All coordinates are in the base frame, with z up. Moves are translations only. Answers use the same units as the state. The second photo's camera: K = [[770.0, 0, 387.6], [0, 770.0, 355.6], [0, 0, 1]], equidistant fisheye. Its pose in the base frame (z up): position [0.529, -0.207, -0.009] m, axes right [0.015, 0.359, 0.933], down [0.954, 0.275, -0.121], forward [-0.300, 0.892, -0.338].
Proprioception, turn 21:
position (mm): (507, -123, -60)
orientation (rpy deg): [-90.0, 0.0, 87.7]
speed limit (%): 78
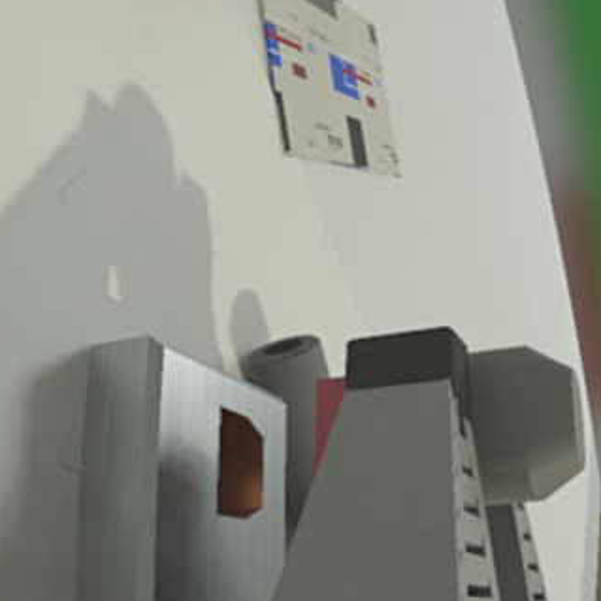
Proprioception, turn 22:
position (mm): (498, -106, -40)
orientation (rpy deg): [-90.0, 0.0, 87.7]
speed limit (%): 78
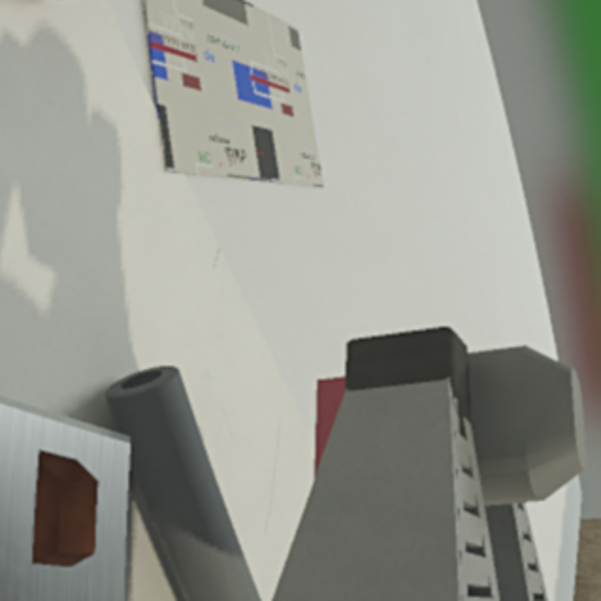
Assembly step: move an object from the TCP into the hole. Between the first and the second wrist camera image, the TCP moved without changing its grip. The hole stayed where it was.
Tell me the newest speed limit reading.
78%

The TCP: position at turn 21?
(507, -123, -60)
